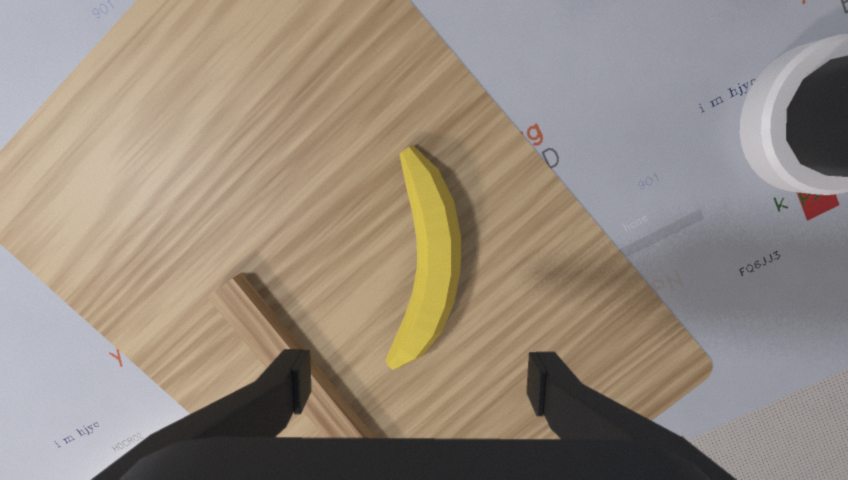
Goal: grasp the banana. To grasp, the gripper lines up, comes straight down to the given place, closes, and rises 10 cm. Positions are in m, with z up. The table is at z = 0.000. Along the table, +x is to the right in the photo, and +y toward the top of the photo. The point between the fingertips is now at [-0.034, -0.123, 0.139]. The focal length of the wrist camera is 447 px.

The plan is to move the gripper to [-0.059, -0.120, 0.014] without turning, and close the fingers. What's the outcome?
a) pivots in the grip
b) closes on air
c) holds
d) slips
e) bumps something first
e

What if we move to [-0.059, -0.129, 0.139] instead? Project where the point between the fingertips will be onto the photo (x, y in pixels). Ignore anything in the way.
[348, 387]

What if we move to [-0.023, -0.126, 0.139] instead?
[451, 378]

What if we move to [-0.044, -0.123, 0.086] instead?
[399, 316]

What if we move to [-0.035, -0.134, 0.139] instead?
[417, 398]

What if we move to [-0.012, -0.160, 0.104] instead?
[471, 409]

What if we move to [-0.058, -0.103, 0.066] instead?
[373, 264]

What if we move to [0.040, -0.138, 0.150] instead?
[645, 428]
